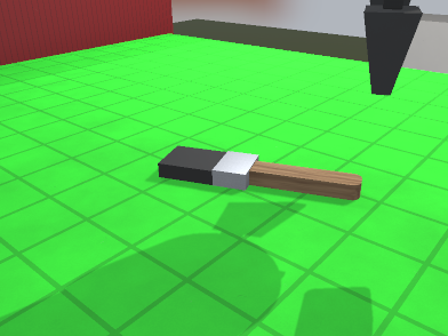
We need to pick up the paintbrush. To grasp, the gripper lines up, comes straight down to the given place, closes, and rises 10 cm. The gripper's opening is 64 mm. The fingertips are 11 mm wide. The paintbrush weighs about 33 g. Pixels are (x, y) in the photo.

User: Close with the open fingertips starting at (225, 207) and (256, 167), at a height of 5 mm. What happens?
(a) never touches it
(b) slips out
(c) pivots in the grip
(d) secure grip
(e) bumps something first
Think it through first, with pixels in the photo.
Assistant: Way in: a finger hits the paintbrush at (256, 158).
Answer: e
